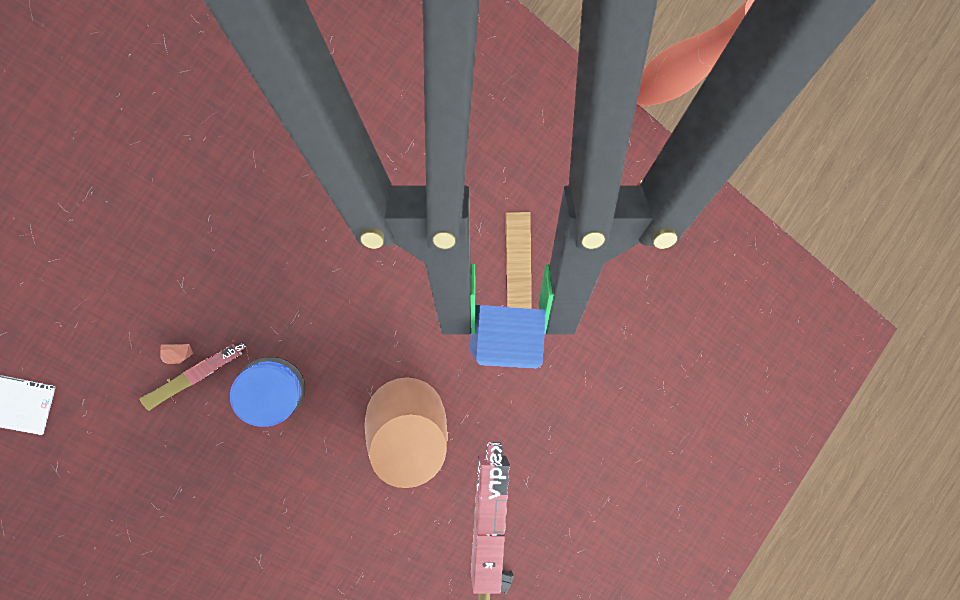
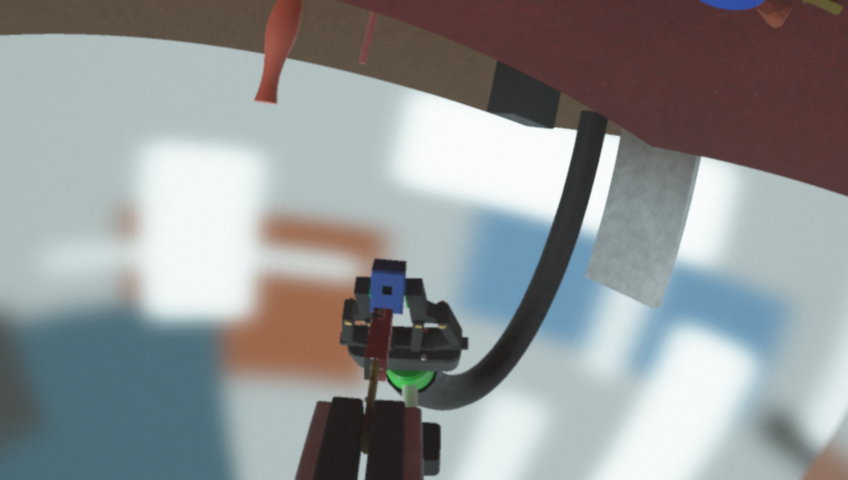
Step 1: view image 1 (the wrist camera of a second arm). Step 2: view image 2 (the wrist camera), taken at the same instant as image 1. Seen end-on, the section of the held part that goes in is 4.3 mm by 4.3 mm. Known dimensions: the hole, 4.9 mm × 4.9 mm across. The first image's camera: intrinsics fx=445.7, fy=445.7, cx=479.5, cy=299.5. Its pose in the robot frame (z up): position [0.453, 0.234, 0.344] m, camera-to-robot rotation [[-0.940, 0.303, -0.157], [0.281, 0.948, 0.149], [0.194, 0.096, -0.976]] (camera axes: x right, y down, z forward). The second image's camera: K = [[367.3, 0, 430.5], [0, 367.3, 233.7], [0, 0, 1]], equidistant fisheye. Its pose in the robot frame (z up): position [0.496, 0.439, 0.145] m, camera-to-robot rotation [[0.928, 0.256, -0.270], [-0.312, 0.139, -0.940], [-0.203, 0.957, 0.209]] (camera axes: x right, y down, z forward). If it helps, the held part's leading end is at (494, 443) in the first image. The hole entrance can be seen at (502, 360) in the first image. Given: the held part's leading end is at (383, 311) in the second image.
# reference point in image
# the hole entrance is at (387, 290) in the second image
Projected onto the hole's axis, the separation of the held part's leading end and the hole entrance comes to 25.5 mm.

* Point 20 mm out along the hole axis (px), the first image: (497, 427)
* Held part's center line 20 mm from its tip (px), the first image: (490, 510)
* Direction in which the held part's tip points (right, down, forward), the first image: [0.07, -1.00, 0.02]
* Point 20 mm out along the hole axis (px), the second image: (384, 309)
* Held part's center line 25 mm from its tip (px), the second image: (378, 343)
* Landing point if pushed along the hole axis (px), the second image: (387, 286)
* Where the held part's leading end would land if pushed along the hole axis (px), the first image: (500, 359)
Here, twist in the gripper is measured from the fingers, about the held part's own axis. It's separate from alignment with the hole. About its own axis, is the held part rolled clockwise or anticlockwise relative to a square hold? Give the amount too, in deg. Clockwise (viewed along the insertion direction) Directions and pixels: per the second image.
Can't tell exactly from this view: somewhere between 23 degrees clockwise and 10 degrees anticlockwise. A closer look or another angle would help.
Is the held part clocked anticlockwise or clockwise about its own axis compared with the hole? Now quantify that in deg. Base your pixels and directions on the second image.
Unclear from this view: probably between 10 degrees clockwise and 22 degrees anticlockwise. I'd look again from closer, or from another side.
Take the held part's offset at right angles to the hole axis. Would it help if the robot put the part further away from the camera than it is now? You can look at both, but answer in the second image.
Yes
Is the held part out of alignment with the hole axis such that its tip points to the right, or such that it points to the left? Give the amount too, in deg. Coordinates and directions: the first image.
0 degrees
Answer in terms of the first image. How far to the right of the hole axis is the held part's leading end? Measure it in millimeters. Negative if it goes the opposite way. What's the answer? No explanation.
-0.4
